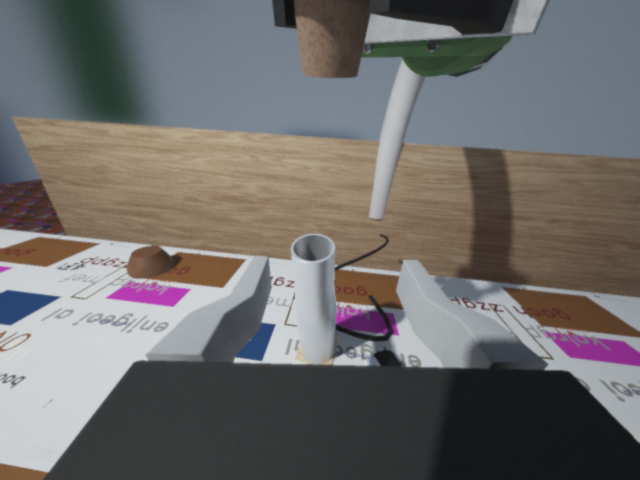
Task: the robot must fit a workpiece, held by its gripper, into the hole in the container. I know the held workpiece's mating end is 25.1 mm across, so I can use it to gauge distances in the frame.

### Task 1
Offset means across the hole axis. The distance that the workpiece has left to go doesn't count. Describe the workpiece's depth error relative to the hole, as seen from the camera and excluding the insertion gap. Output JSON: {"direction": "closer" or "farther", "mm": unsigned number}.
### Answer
{"direction": "closer", "mm": 2.9}
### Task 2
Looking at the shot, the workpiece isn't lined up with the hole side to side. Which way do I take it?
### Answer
Left
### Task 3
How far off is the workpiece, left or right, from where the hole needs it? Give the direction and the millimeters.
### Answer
9.5 mm right
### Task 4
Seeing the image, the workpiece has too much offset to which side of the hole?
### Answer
The right
